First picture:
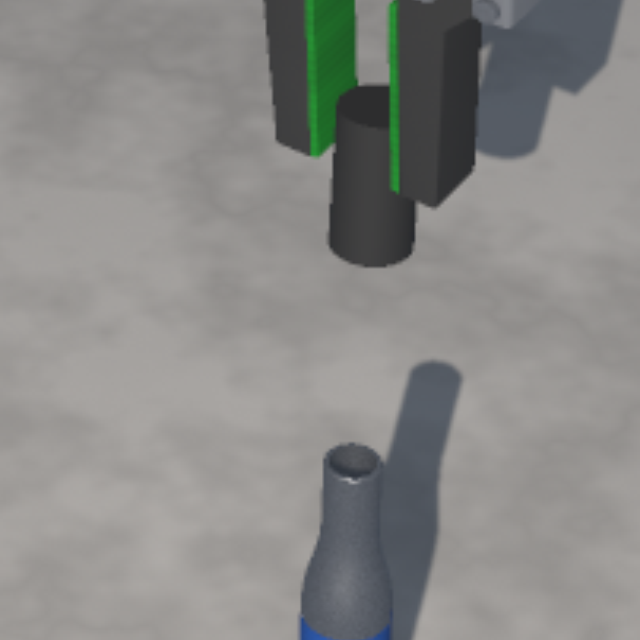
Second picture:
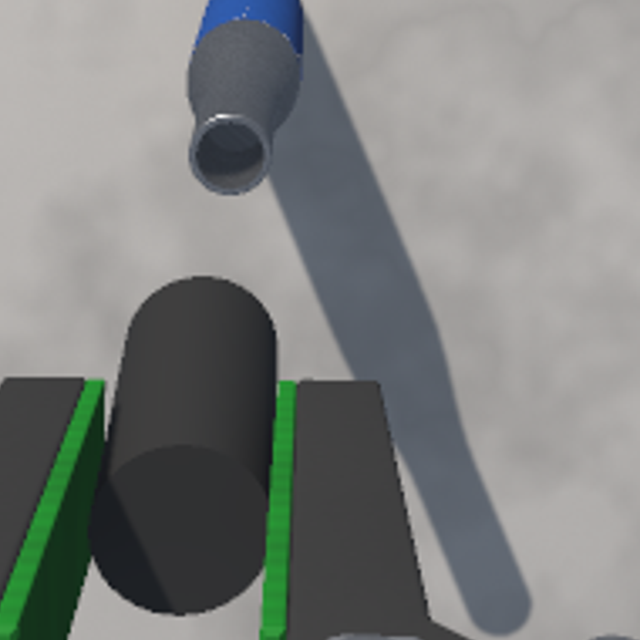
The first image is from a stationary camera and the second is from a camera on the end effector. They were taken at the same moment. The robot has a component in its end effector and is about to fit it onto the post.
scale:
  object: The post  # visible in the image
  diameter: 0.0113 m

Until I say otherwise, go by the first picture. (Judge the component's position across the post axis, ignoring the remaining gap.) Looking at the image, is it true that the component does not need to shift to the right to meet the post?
Yes

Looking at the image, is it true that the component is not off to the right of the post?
No

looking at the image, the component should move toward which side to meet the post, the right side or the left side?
the left side

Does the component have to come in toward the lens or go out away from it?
in

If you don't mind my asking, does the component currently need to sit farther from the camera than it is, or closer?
closer

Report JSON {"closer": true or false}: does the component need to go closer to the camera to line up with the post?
{"closer": true}

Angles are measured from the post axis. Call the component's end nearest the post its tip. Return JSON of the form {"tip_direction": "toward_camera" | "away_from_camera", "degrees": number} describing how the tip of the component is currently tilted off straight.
{"tip_direction": "toward_camera", "degrees": 4}

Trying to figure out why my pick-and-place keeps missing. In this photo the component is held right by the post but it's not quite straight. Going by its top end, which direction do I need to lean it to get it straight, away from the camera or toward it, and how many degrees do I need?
Toward the camera, 4°

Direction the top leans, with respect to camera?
Away from the camera.
